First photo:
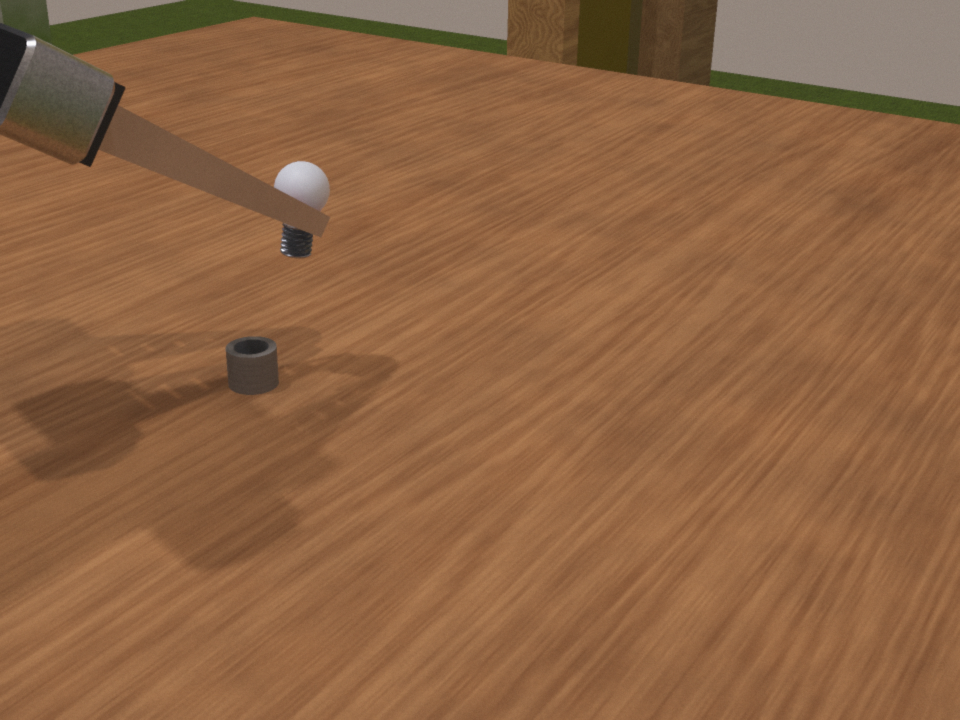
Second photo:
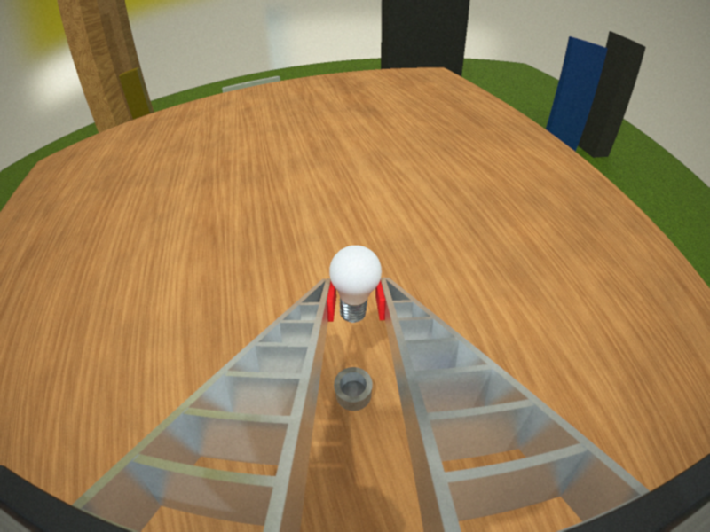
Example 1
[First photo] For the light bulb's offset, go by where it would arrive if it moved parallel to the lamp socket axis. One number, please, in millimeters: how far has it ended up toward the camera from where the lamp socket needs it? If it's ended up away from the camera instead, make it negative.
-10.2 mm

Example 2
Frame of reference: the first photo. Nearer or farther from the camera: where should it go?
nearer

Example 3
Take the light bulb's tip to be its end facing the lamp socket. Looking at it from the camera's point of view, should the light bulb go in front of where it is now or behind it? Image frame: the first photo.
front

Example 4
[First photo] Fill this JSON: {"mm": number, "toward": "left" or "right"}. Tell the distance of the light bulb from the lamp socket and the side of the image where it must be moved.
{"mm": 18.5, "toward": "left"}

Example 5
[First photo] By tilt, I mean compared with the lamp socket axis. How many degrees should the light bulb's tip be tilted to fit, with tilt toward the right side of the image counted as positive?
8°

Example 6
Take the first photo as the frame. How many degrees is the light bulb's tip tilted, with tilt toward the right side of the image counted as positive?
-8°

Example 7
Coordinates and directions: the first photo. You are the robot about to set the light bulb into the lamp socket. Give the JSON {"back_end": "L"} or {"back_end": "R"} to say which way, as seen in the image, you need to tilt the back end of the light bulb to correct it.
{"back_end": "L"}
